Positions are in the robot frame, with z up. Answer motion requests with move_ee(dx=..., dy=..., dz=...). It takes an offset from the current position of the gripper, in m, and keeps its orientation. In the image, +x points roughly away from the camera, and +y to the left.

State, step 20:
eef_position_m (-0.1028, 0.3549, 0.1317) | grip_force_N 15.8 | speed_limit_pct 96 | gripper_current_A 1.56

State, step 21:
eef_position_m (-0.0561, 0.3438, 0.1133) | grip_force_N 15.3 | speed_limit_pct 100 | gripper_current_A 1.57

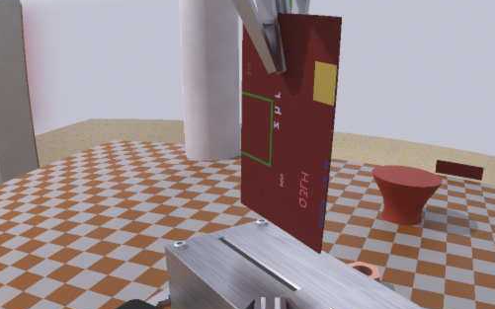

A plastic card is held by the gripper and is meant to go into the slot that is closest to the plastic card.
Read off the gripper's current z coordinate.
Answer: 0.1133 m

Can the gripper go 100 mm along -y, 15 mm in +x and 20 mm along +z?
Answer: move_ee(dx=0.0150, dy=-0.1000, dz=0.0200)
